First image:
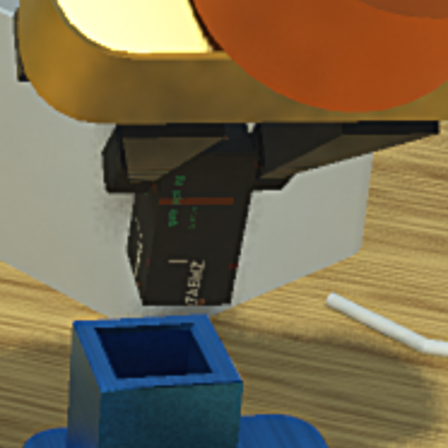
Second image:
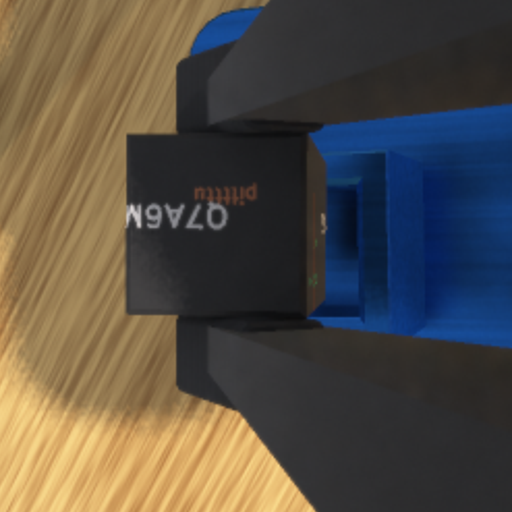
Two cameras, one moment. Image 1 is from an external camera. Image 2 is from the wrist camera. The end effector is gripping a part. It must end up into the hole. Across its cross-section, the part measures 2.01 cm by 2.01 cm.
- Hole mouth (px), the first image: [156, 350]
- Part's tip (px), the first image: [177, 279]
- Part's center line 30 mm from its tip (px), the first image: [196, 169]
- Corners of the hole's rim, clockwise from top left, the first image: [99, 330], [191, 325], [214, 370], [119, 376]
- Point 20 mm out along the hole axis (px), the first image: [161, 271]
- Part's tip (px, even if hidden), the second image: [259, 230]
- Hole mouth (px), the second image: [292, 252]
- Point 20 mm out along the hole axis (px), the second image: [255, 256]
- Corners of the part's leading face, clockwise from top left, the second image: [198, 169], [321, 168], [321, 293], [197, 292]
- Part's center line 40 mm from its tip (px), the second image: [215, 224]
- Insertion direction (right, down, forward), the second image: [0.35, -0.02, 0.94]
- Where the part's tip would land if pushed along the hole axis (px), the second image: [290, 229]
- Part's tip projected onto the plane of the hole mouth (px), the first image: [172, 349]
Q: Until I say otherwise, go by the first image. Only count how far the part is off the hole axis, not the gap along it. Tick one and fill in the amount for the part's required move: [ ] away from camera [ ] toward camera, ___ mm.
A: Toward camera, 1.1 mm
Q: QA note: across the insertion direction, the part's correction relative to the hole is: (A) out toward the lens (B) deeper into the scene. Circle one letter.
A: A
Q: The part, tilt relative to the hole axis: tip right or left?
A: Left
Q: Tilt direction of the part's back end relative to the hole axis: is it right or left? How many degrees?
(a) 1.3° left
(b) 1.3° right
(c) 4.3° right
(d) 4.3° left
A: c
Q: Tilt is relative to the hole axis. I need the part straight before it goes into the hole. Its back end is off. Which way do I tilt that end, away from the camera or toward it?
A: Away from the camera.
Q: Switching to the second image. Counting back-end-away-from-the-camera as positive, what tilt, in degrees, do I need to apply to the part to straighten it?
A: 10.7 degrees
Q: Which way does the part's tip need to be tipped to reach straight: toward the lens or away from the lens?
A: Toward the lens, by 10.7°.
